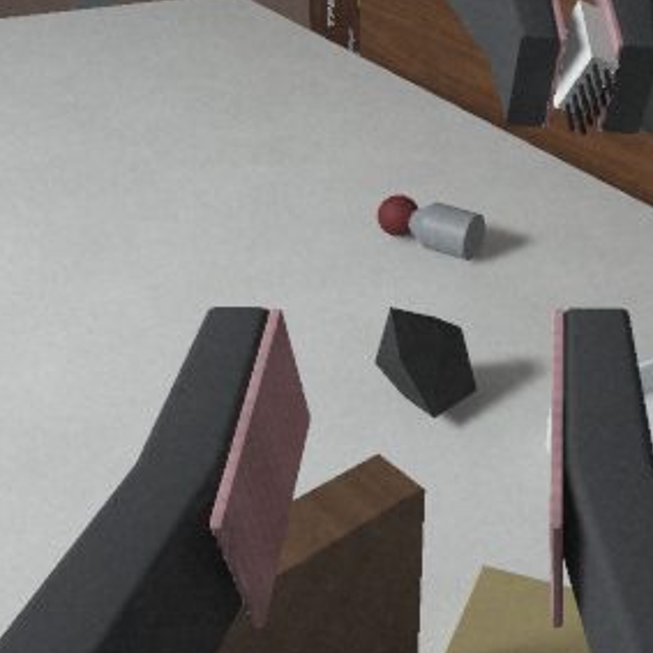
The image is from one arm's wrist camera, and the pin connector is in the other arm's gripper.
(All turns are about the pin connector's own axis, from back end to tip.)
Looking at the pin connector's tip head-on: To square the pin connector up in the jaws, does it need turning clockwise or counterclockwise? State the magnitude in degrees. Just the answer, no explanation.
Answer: counterclockwise, 19°

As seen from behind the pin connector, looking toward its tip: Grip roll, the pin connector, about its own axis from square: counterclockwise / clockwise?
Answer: counterclockwise

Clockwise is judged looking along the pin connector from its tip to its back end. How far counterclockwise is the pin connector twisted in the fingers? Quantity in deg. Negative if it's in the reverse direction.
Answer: -19

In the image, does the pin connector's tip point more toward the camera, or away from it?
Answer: toward

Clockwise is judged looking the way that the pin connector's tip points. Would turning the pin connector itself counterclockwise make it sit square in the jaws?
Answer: no
